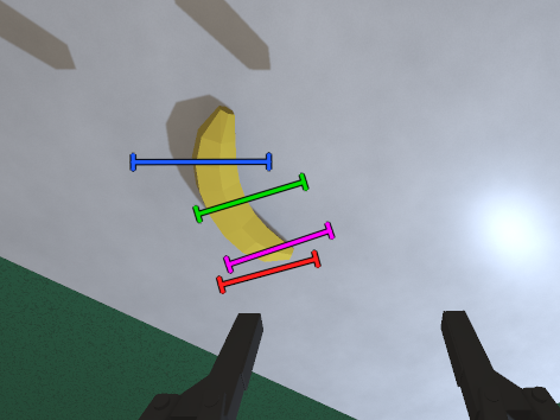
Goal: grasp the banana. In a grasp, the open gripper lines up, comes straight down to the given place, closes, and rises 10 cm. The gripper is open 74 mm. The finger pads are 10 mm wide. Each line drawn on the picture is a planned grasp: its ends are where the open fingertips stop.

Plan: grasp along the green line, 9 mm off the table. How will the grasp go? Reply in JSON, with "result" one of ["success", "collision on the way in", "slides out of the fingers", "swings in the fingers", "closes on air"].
{"result": "success"}
